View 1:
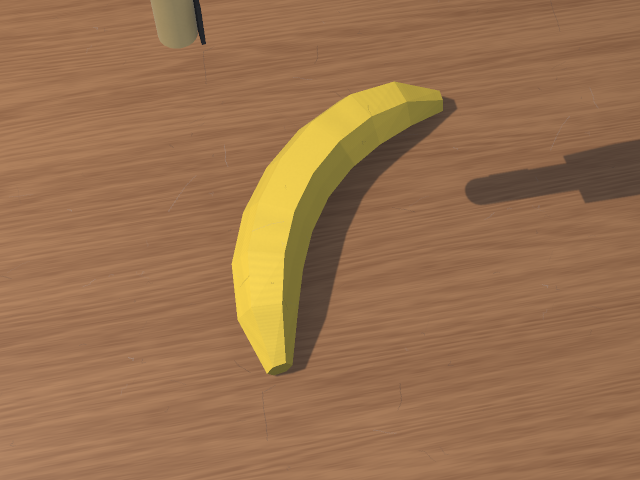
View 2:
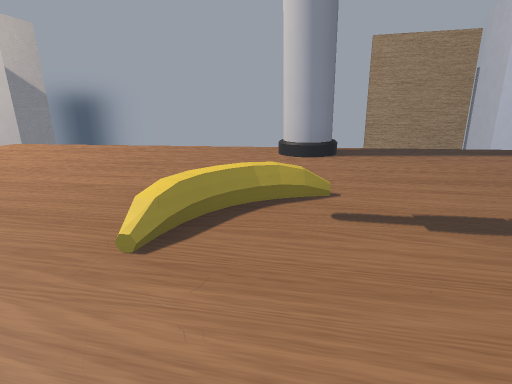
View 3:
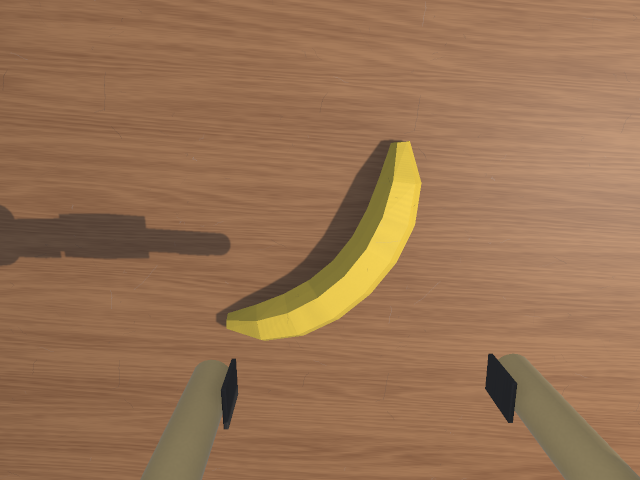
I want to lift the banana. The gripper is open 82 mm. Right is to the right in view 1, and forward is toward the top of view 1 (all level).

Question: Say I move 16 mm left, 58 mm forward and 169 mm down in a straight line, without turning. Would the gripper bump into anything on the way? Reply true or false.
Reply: true
